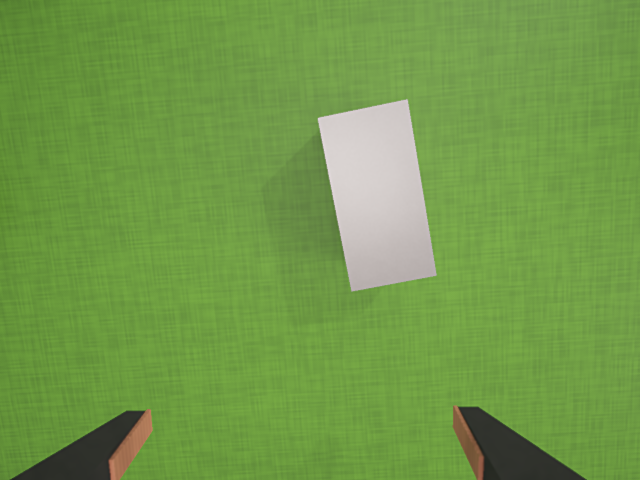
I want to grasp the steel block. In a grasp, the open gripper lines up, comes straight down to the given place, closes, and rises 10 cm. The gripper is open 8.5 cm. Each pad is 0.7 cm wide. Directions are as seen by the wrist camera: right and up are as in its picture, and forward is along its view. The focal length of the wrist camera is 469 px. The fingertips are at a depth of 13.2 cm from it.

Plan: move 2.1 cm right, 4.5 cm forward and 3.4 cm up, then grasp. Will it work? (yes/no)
no
